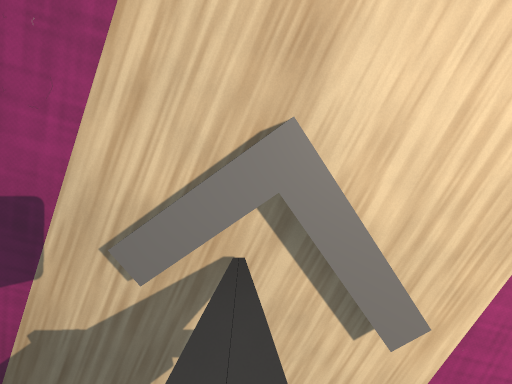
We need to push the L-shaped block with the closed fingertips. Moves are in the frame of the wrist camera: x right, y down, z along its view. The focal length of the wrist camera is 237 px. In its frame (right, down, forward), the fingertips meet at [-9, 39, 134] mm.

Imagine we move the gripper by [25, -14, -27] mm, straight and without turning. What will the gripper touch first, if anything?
Nothing
